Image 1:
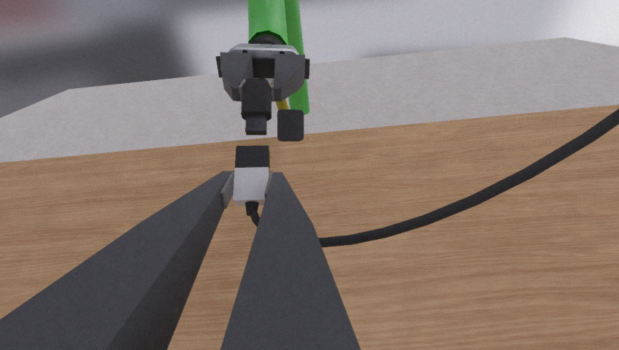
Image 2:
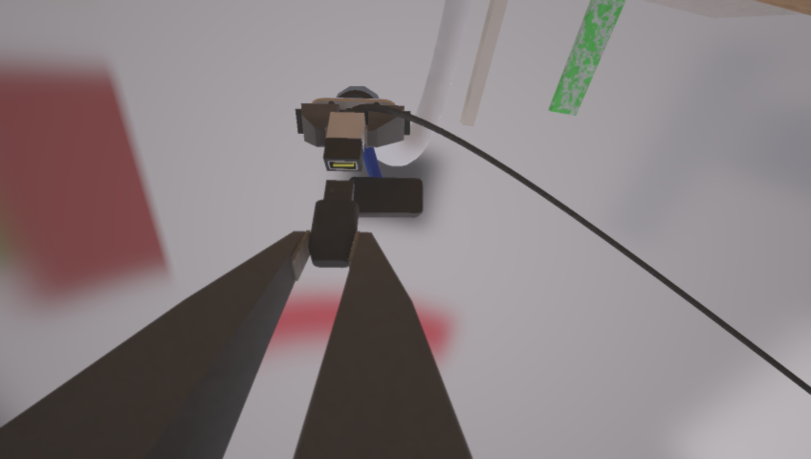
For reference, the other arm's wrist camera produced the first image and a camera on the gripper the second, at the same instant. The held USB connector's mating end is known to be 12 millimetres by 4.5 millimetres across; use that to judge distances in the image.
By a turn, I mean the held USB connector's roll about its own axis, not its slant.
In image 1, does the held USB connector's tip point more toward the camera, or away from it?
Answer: toward
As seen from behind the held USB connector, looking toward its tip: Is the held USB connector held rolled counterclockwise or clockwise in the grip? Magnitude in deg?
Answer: 0°
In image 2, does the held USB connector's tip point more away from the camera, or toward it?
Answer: away
